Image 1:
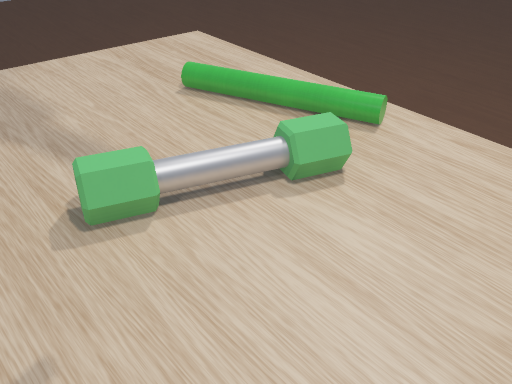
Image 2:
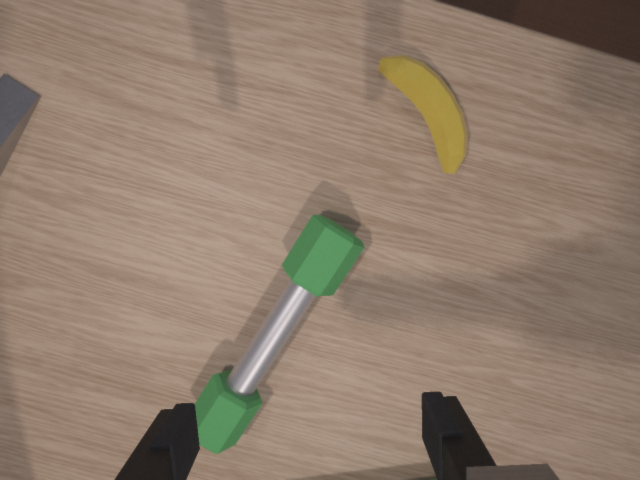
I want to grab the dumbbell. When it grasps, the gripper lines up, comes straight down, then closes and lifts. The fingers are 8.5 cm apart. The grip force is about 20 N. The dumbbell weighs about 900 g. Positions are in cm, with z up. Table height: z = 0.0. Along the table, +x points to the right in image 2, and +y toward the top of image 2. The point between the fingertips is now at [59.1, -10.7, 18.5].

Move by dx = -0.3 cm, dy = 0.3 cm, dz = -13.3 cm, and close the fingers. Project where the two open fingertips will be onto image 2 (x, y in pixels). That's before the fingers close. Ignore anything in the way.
[249, 306] and [372, 300]

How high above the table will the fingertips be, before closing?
5.2 cm

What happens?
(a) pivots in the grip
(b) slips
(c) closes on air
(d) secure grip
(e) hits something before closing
c

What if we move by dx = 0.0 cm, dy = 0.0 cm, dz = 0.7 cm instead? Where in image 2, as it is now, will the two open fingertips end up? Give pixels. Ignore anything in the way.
[192, 438] and [426, 427]

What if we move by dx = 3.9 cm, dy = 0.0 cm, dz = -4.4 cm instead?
[305, 371] and [481, 363]

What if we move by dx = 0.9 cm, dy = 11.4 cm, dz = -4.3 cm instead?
[234, 128] and [430, 117]

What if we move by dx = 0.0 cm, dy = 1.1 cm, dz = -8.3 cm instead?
[239, 319] and [388, 312]

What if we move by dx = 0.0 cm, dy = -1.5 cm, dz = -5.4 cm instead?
[230, 388] and [395, 380]

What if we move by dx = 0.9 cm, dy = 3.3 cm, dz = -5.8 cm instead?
[245, 296] and [414, 287]
